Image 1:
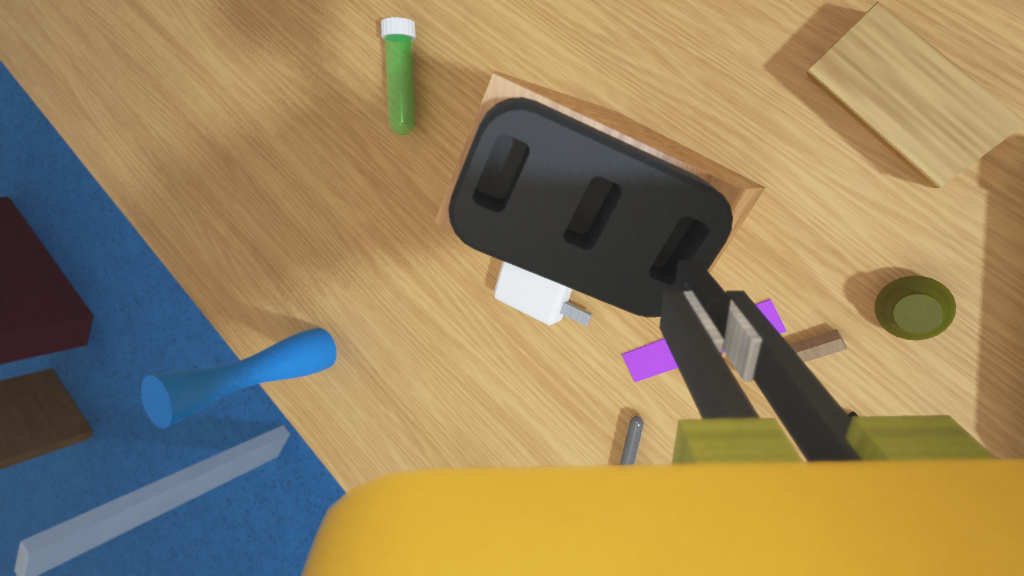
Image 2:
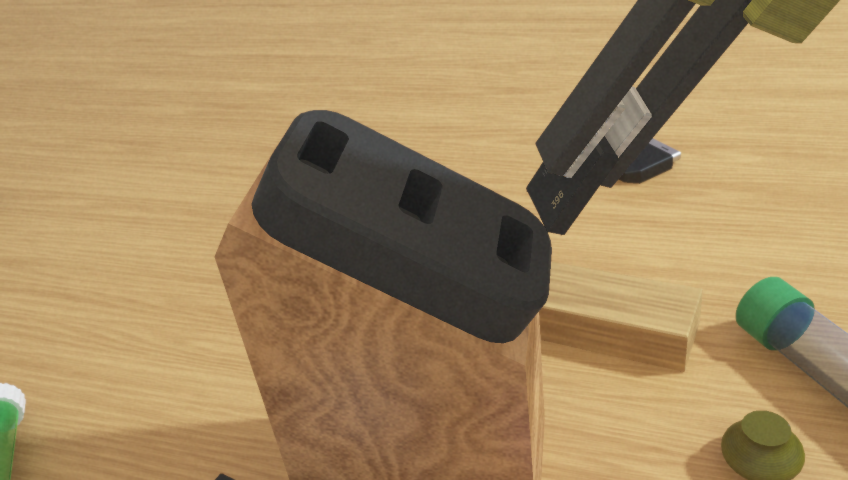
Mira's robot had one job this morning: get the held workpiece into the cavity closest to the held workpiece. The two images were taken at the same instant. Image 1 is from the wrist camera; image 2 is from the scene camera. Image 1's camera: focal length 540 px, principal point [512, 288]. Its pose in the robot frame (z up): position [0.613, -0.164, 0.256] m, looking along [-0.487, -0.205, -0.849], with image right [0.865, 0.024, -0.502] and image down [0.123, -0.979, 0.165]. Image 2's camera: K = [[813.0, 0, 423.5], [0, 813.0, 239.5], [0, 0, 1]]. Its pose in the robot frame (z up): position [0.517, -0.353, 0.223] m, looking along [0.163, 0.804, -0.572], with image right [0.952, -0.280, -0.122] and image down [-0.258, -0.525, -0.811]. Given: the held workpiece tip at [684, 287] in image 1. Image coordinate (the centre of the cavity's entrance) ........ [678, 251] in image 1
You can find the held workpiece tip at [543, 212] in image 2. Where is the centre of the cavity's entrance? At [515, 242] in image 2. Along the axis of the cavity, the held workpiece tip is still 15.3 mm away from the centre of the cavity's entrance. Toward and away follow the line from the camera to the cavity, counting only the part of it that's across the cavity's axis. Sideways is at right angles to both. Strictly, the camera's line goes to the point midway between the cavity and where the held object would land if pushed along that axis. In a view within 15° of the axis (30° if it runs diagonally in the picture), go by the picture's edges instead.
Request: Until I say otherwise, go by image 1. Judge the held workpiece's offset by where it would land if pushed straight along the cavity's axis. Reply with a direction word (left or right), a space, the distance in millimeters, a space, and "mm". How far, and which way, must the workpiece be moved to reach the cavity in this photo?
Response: right 2.0 mm
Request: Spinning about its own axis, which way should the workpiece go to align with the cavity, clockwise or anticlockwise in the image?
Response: It should go clockwise.
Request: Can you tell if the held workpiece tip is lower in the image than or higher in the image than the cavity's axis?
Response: Lower
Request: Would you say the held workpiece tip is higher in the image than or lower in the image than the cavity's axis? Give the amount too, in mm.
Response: Lower, 4.4 mm
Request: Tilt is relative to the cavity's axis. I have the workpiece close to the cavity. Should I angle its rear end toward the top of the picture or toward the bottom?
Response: Bottom
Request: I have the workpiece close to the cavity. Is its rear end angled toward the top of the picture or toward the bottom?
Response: Top
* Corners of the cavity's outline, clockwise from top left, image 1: [682, 213], [712, 226], [674, 287], [645, 275]
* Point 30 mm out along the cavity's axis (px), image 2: [575, 160]
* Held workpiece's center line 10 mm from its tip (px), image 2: [563, 183]
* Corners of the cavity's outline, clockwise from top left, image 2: [502, 212], [533, 228], [528, 275], [495, 258]
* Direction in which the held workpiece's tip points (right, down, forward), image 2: [-0.41, 0.71, 0.57]
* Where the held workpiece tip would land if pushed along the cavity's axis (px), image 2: [513, 253]
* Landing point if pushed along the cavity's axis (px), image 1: [669, 265]
